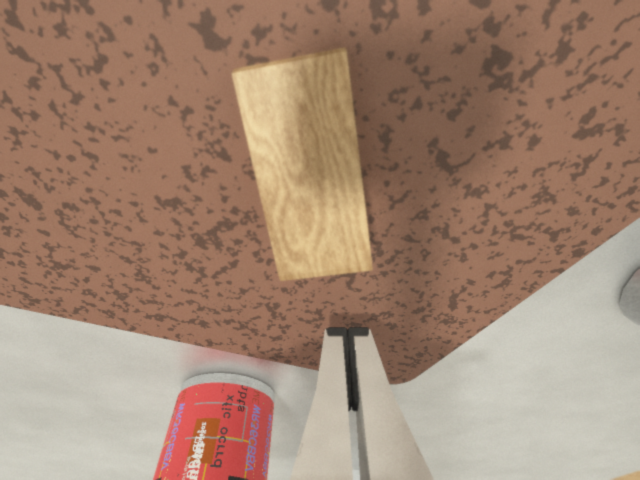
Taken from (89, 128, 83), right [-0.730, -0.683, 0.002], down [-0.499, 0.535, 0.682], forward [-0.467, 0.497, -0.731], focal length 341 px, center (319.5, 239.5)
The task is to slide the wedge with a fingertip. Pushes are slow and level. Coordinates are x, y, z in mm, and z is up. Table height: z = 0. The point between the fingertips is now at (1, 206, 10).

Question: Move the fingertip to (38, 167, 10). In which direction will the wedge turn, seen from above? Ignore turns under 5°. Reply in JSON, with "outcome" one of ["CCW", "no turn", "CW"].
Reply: {"outcome": "CCW"}

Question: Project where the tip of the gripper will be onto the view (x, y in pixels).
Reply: (358, 229)

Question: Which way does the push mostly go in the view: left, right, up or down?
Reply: up

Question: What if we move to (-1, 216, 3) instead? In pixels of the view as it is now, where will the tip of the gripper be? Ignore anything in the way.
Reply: (332, 330)
